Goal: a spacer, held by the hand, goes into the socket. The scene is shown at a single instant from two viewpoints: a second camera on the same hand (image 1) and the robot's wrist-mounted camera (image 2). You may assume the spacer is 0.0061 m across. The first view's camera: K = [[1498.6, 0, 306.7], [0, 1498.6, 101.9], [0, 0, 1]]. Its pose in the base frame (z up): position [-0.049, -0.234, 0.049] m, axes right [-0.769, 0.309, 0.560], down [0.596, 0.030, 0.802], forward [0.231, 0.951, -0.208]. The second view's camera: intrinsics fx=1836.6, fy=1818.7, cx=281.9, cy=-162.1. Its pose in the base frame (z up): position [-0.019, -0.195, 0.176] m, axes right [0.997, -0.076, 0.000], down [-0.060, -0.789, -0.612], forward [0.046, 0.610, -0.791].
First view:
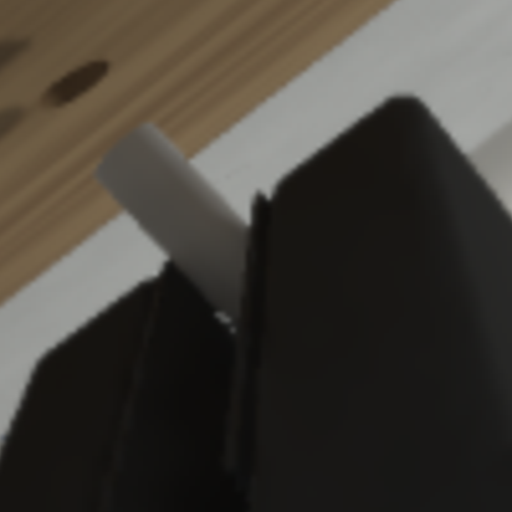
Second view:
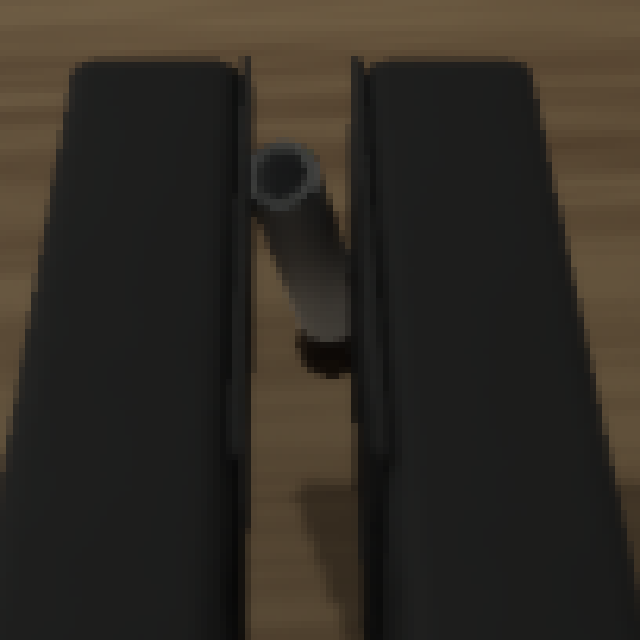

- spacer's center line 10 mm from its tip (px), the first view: (212,245)
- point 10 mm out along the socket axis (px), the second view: (333,299)
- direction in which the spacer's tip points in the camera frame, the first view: [-0.68, -0.69, 0.23]
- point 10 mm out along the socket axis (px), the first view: (143,191)
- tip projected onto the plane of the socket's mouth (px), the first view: (80,84)
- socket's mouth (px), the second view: (331,344)
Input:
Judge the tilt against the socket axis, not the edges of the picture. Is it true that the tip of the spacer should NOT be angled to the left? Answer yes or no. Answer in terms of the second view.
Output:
no
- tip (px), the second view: (329,308)
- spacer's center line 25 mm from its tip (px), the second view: (283,181)
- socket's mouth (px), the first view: (74,85)
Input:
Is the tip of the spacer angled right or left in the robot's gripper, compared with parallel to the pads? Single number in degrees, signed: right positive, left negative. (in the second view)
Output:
9
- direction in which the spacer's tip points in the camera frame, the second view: [0.16, 0.60, 0.78]
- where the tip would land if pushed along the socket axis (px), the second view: (328,336)
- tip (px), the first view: (124,151)
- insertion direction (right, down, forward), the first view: [-0.56, -0.80, 0.21]
